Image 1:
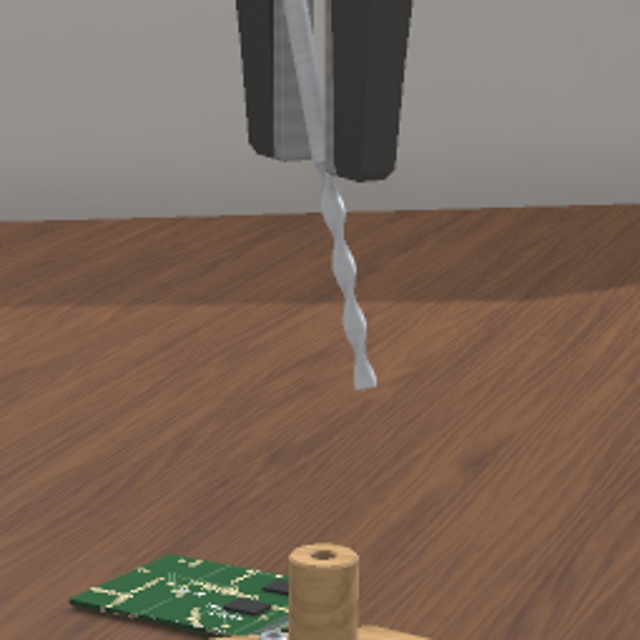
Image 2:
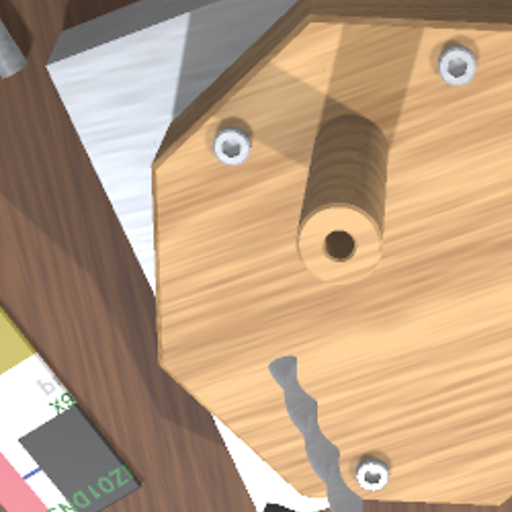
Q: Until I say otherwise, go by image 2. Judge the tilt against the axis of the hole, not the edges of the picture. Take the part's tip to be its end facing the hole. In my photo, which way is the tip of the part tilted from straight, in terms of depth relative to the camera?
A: Toward the camera
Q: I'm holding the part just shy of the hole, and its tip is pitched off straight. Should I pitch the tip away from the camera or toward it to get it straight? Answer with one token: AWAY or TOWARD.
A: AWAY
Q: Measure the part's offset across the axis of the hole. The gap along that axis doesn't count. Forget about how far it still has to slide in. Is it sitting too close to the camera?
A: No
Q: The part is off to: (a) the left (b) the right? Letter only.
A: a
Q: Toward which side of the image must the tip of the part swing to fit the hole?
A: Right
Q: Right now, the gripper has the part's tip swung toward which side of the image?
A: Left
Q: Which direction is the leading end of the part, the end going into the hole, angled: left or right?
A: left
